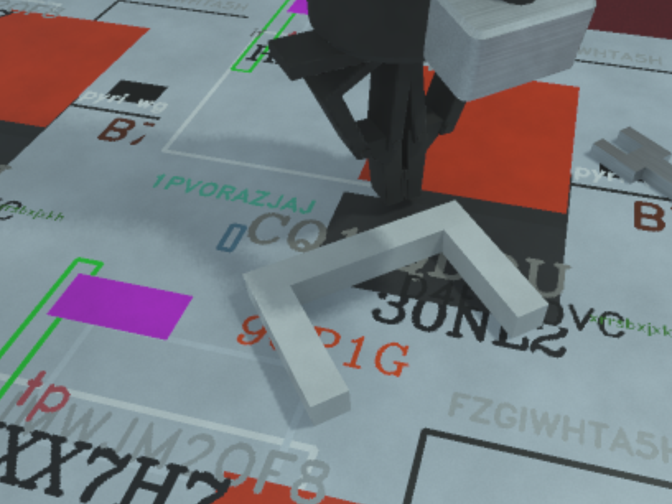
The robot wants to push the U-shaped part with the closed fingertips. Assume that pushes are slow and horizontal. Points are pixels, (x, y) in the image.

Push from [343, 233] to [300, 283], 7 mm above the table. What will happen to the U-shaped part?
It slides, and turns counterclockwise by about 15° (seen from above).
